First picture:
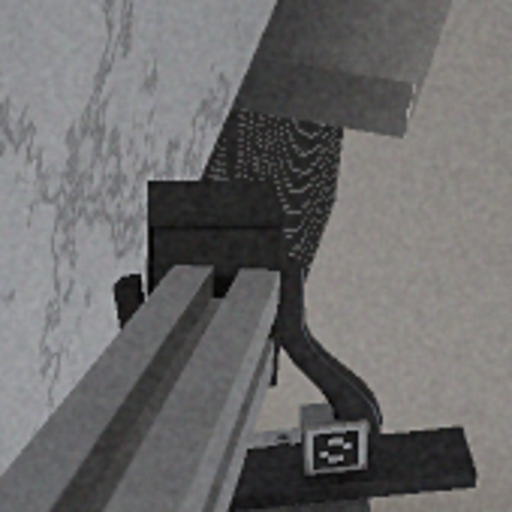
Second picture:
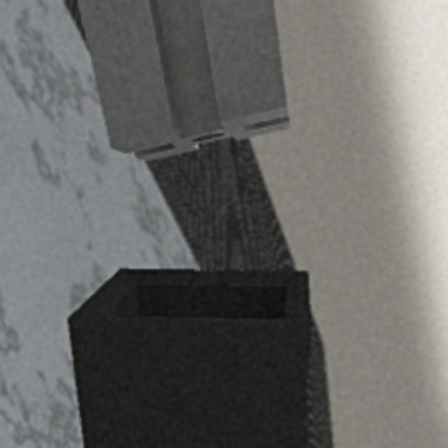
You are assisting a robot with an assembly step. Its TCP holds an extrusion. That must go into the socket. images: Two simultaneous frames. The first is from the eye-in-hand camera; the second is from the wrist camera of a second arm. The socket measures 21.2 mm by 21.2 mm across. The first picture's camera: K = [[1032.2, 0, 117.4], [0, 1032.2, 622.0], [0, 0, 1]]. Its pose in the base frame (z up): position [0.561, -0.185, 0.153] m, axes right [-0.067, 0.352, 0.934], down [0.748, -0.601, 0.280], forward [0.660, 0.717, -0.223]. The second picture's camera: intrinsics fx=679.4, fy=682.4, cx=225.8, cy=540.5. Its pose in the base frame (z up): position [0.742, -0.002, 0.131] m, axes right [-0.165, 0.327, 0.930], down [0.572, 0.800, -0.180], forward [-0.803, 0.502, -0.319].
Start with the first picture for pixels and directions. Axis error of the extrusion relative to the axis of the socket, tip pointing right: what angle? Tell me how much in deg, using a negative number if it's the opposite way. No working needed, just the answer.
9.9
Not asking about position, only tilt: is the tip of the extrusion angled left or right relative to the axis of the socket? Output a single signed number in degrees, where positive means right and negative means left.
9.9
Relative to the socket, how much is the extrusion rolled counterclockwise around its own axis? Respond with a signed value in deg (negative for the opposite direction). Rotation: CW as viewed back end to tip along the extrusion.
0.0
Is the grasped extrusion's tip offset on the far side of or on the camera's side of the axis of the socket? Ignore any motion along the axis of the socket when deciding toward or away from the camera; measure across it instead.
Camera's side
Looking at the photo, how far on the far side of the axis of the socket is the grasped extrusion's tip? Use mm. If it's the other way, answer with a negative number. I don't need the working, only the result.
-8.1
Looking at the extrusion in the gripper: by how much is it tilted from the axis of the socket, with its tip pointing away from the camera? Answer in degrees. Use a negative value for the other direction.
9.2
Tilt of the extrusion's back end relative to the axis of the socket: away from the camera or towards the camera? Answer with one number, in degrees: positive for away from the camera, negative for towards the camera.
-9.2
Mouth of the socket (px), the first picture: (217, 328)
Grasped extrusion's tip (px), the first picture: (223, 321)
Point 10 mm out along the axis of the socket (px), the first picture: (219, 348)
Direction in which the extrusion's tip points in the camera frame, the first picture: [0.22, -0.51, 0.83]
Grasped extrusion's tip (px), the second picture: (208, 137)
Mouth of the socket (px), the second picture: (202, 291)
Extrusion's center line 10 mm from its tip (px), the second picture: (191, 40)
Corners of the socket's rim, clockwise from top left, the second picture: (136, 272), (287, 275), (285, 315), (99, 311)
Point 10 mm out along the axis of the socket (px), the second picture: (200, 203)
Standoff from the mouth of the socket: 16.4 mm
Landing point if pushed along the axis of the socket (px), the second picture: (210, 277)
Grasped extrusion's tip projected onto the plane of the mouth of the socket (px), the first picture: (219, 289)
